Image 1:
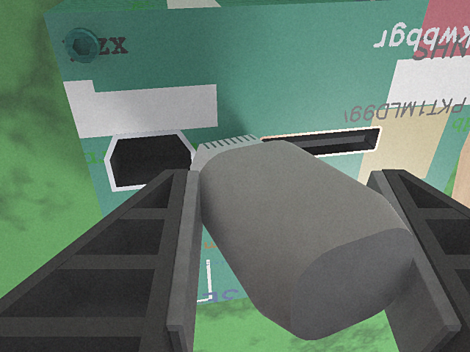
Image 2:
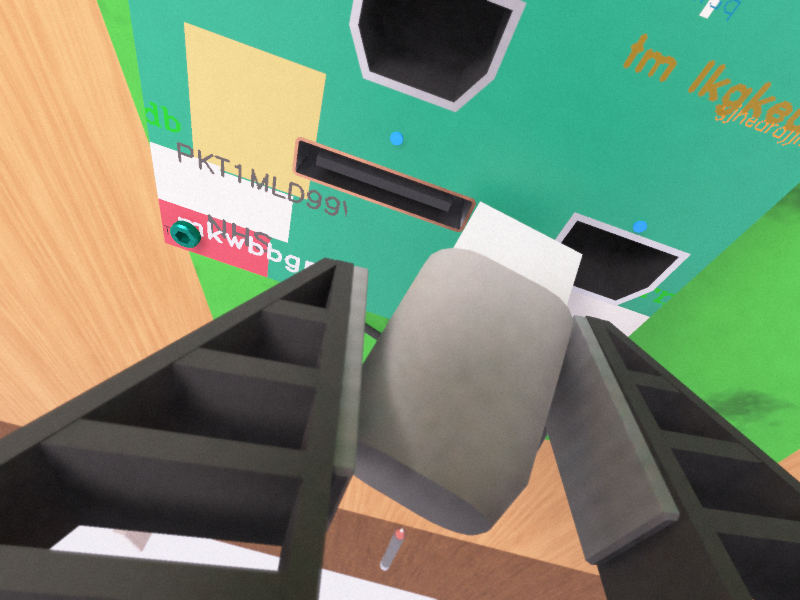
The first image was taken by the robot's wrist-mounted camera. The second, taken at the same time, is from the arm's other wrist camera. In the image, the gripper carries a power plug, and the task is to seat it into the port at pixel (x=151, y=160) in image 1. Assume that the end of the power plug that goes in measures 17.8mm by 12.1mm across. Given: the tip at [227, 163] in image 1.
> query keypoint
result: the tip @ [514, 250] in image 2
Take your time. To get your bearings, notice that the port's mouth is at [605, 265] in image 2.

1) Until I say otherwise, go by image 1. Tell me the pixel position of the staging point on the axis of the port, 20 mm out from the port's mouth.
[149, 216]

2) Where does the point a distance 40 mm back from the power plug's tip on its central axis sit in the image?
[341, 271]

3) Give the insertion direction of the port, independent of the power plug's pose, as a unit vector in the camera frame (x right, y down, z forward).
[-0.17, -0.56, 0.81]

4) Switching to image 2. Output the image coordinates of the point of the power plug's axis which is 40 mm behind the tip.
[417, 467]

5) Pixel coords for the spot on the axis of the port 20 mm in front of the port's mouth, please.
[623, 353]

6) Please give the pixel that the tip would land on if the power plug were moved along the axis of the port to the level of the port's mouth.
[514, 234]

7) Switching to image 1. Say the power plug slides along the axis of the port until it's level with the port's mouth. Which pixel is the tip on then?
[224, 153]

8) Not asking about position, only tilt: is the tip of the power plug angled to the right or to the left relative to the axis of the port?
left

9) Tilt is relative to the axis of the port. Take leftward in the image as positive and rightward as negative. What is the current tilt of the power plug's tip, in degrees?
13°

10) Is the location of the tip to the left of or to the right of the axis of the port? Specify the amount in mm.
right, 17.2 mm

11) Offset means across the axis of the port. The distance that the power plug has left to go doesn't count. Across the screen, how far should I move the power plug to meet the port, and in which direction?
17.2 mm to the left

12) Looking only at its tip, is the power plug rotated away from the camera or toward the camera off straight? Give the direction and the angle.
Away from the camera, 8°

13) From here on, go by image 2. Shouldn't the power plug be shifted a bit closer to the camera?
No

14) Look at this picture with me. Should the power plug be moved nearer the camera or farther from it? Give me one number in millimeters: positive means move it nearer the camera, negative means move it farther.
-9.6 mm

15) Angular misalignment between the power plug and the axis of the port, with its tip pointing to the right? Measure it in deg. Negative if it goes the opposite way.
16

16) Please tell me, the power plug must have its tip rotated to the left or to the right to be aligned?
To the left.
